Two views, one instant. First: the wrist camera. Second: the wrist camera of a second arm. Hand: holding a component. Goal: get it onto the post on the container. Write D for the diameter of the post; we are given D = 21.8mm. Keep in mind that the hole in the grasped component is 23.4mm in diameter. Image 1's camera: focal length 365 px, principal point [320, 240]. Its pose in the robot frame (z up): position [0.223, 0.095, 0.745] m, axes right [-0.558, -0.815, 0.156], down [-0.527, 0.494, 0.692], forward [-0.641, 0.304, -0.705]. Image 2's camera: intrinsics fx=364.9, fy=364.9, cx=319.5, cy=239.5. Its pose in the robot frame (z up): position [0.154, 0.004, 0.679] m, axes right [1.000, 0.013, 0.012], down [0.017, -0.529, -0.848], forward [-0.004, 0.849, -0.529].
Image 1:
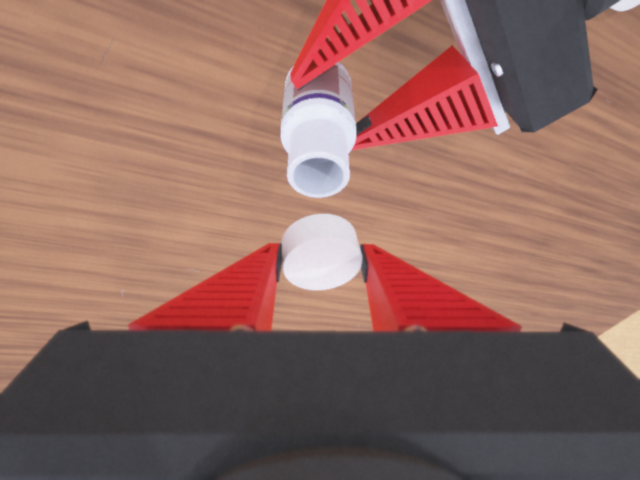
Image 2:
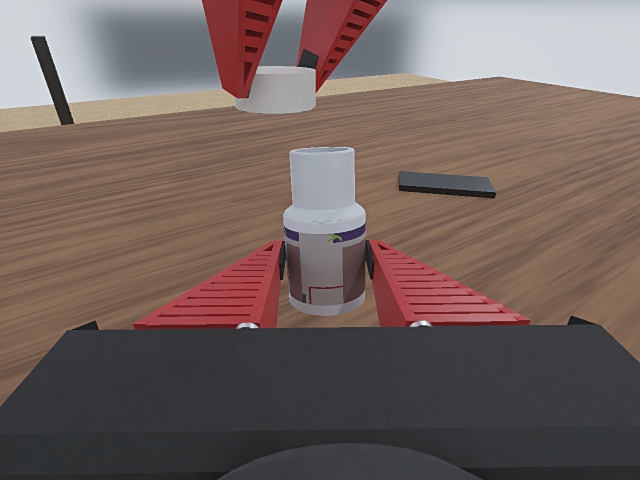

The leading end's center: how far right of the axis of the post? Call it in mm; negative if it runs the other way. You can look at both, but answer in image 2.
-15

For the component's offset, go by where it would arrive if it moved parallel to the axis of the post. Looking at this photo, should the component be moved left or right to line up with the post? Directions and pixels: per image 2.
It should be moved right.

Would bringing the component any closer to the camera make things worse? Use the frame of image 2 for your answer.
No

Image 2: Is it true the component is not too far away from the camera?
No

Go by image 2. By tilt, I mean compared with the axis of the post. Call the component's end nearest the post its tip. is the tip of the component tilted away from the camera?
yes

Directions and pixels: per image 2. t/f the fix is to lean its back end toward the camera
false

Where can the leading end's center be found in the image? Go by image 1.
[318, 241]

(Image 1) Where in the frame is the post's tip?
[318, 177]

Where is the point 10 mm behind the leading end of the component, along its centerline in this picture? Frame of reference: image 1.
[322, 262]

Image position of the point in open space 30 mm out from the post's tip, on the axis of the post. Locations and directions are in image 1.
[318, 247]

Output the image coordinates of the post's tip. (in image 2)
[321, 149]

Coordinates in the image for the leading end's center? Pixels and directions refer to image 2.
[275, 106]

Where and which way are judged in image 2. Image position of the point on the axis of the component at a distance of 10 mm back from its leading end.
[274, 75]

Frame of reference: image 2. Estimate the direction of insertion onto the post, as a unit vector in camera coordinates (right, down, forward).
[0.04, 0.94, 0.33]

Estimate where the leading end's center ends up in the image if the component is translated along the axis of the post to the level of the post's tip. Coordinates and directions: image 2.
[278, 148]

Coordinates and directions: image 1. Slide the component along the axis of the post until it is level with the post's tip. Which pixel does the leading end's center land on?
[318, 211]
